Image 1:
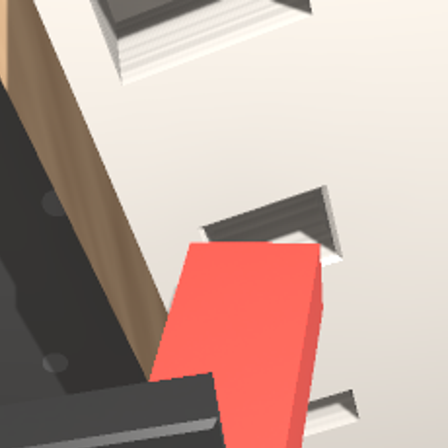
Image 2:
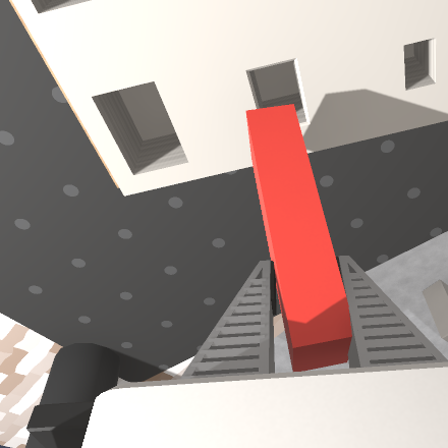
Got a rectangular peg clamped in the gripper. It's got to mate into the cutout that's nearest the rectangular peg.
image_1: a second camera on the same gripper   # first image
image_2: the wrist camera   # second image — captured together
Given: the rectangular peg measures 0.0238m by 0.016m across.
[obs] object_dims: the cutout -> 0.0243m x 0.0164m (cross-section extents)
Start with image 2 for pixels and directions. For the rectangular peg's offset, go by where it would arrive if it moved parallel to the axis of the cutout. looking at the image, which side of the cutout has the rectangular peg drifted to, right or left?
left

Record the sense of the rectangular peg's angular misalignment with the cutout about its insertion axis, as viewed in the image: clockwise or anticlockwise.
clockwise

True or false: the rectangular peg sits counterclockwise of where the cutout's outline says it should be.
False.

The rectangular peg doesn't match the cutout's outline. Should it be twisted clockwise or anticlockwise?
anticlockwise

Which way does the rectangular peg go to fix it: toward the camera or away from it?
Toward the camera, 4.6 mm.

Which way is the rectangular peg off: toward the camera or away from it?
Away from the camera, 4.6 mm.

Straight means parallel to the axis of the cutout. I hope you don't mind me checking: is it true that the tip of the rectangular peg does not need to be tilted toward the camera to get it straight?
Yes

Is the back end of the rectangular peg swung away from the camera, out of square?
Yes

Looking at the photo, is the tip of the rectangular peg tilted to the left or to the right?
To the left.

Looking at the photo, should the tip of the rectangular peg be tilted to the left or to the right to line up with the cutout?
To the right.

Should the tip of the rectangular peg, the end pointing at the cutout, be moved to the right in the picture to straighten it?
Yes
